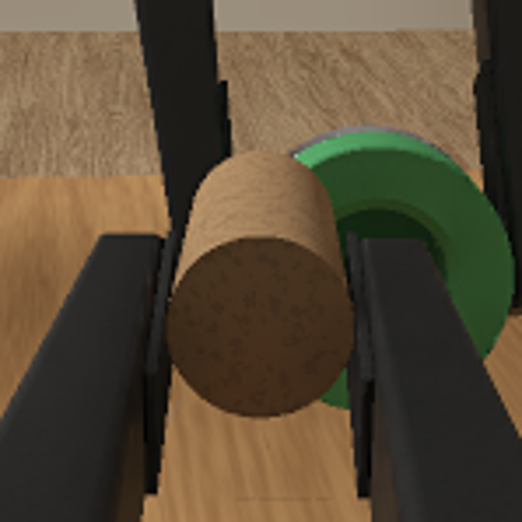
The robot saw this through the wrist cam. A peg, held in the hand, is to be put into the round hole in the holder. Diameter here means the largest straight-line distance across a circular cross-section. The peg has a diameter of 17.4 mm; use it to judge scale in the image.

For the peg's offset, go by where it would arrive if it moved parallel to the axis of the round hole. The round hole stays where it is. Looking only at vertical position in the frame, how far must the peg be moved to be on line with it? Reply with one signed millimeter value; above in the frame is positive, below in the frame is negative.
-8.9 mm

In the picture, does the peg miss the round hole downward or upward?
It misses upward in the picture.

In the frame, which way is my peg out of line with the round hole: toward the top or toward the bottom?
top

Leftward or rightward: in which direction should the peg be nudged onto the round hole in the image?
Rightward

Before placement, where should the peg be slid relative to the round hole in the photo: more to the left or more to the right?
It should be slid more to the right.
